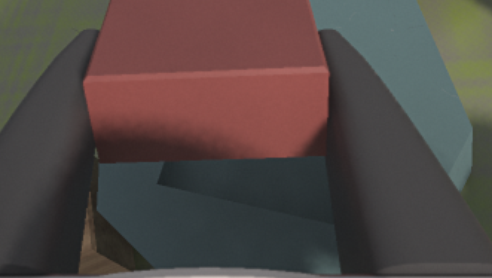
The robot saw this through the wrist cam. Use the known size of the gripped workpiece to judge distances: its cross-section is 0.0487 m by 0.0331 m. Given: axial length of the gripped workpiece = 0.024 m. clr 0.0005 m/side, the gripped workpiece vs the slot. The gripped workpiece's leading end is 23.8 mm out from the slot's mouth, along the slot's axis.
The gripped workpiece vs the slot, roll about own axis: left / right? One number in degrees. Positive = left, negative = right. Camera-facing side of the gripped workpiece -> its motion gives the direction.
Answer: -20.6
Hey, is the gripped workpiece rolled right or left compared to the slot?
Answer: right
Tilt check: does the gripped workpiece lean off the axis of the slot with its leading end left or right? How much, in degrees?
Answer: left, 13.5°
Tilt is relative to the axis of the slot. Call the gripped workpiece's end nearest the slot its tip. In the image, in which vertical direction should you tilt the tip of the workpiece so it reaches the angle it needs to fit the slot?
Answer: Up
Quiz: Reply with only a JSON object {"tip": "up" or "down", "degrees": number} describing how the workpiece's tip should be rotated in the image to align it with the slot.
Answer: {"tip": "up", "degrees": 21.5}
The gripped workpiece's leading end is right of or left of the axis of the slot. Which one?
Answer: left
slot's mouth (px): (257,138)
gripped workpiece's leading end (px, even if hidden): (212,108)
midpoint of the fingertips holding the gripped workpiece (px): (209,44)
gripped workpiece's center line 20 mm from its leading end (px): (207,40)
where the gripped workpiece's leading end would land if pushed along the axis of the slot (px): (240,146)
